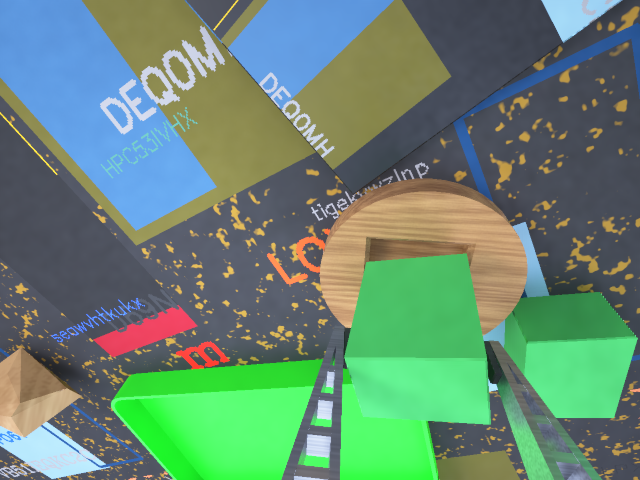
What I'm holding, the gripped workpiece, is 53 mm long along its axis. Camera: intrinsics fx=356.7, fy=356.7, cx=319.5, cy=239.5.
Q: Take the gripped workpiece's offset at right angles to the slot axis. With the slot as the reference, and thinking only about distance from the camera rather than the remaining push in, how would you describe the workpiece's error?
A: Further from the camera than the target

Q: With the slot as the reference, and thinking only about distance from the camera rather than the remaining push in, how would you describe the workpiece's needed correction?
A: Closer to the camera

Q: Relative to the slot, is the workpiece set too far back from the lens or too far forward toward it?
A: Too far back from the lens, 2.2 mm.

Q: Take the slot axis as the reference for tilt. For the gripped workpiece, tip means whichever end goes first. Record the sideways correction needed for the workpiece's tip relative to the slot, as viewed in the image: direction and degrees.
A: Left, 6°

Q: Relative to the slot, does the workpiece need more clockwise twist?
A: Yes.

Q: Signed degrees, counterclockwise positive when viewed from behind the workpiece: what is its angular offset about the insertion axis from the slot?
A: +15

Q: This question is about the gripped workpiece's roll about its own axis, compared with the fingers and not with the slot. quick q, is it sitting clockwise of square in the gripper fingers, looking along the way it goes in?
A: no

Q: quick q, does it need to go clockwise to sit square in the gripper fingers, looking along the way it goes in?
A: yes

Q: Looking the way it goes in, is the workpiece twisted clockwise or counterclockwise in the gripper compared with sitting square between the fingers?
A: It's twisted counterclockwise in the gripper.

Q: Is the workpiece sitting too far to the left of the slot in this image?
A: No

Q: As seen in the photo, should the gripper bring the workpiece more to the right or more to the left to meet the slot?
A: It should bring it more to the left.

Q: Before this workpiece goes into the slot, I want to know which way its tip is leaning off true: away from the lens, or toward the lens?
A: Away from the lens
